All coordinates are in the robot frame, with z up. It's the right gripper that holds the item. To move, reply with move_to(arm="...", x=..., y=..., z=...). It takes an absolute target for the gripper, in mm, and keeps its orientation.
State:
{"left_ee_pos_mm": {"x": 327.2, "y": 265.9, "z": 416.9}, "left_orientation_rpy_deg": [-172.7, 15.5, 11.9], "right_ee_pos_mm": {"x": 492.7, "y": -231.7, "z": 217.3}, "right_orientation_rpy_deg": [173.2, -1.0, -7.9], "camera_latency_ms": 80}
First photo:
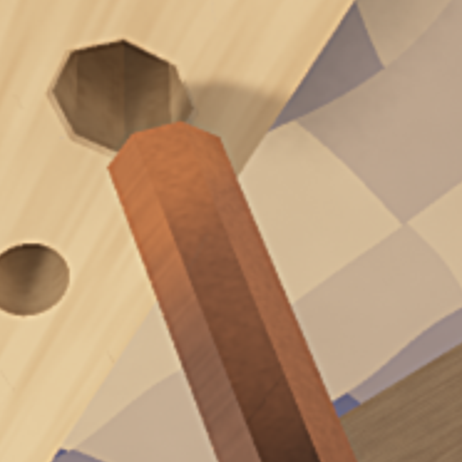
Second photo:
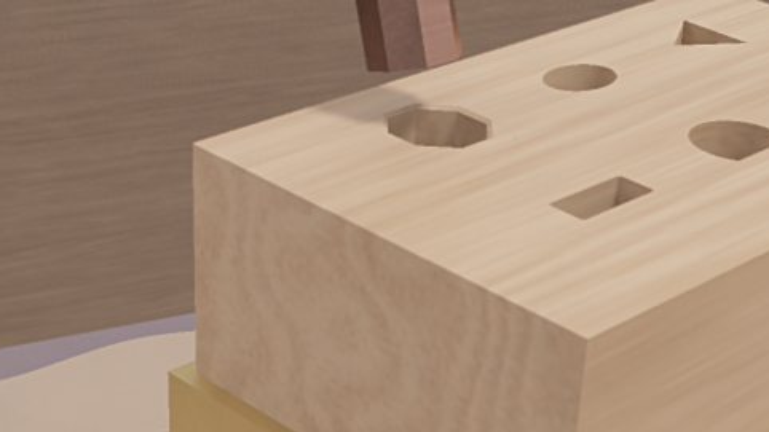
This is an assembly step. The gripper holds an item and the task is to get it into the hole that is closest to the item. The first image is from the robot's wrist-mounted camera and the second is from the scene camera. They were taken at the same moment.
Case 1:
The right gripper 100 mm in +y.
move_to(arm="right", x=492.7, y=-131.7, z=217.3)
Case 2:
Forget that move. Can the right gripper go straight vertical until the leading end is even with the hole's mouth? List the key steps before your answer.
Now at {"x": 492.7, "y": -231.7, "z": 217.3}
Move by {"x": 0.0, "y": 0.0, "z": -8.2}
x: 492.7 + 0.0 = 492.7
y: -231.7 + 0.0 = -231.7
z: 217.3 - 8.2 = 209.1
Answer: move_to(arm="right", x=492.7, y=-231.7, z=209.1)
